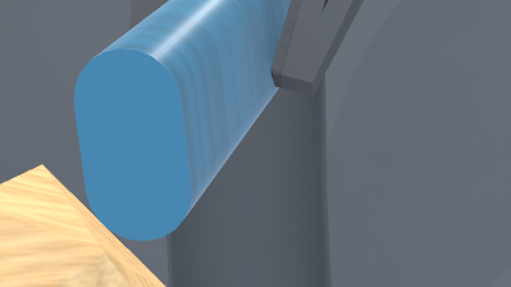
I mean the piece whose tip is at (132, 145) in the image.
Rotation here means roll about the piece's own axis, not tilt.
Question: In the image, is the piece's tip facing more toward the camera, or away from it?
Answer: Toward
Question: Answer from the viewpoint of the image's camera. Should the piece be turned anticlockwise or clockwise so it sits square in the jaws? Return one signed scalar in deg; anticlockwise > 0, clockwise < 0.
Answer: -19
